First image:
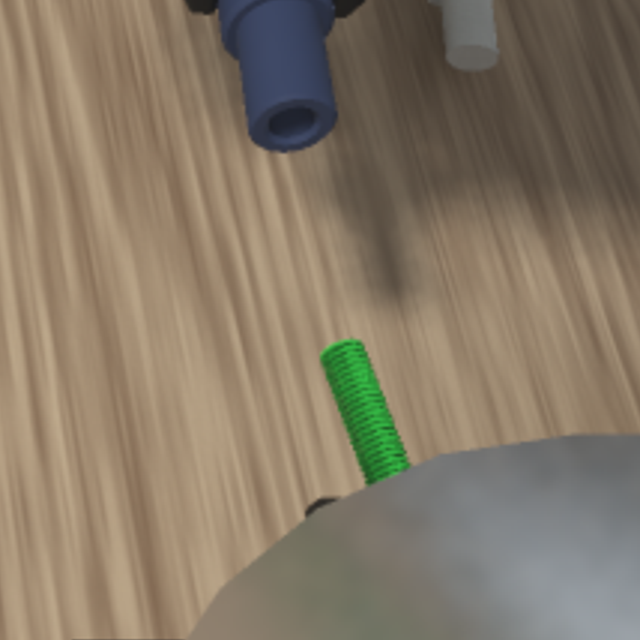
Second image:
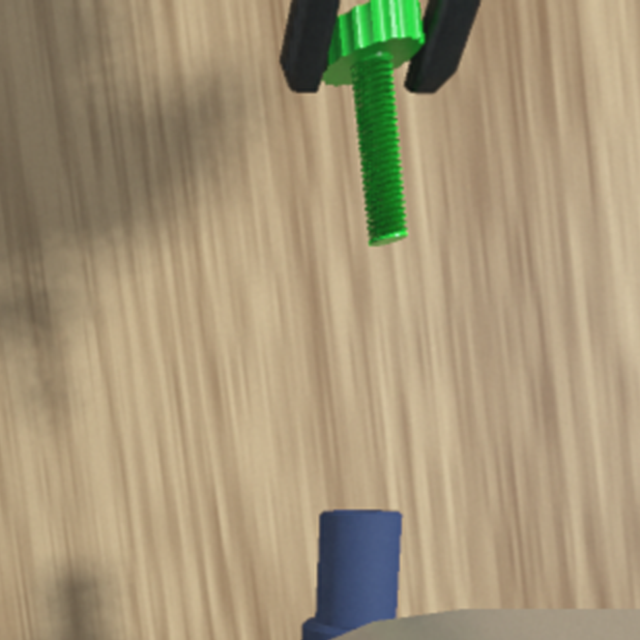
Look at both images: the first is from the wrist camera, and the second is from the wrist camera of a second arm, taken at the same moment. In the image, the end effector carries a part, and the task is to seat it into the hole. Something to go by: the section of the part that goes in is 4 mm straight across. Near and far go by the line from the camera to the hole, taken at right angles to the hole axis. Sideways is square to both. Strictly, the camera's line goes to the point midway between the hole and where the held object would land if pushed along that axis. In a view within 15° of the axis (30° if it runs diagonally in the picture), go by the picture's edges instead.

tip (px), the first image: [340, 350]
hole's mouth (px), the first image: [292, 126]
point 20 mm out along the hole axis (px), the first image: [318, 295]
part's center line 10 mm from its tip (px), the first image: [379, 450]
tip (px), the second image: [388, 241]
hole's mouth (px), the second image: [360, 510]
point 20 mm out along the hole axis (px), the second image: [369, 327]
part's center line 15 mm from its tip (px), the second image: [373, 83]
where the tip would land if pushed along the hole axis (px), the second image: [374, 511]
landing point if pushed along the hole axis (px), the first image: [301, 101]
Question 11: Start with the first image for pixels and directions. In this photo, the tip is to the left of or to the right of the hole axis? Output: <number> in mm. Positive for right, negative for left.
1.2
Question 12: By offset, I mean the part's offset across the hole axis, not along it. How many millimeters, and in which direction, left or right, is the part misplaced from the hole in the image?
1.2 mm, right
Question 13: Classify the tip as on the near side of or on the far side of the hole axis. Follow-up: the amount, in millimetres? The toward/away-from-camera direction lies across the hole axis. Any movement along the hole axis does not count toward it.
3.4 mm to the near side
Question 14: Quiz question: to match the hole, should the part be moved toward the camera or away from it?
Away from it
